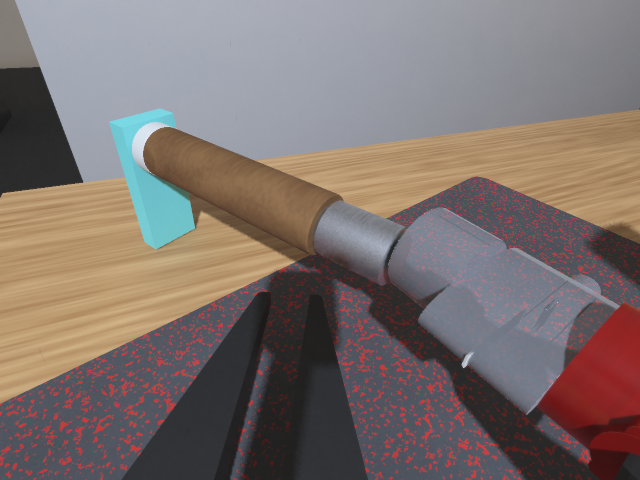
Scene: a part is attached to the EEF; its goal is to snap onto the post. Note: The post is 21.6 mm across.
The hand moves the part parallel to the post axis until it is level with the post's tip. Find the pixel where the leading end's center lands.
[403, 240]
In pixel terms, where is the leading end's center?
[420, 247]
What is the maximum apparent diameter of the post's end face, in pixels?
52
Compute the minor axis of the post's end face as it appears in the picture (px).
14
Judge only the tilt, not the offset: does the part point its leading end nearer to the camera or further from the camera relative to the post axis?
further
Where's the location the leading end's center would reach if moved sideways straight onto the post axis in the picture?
[415, 266]
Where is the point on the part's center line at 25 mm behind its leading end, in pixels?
[490, 295]
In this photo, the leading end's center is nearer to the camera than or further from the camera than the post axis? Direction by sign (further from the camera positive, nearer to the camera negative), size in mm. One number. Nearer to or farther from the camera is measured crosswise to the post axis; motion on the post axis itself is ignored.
-5
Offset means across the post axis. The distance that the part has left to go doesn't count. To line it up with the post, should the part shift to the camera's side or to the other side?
the other side
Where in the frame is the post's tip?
[399, 259]
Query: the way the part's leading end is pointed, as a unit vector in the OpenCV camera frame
[-0.59, -0.51, 0.62]
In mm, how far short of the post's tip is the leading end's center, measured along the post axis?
6 mm
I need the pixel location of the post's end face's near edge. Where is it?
[392, 256]
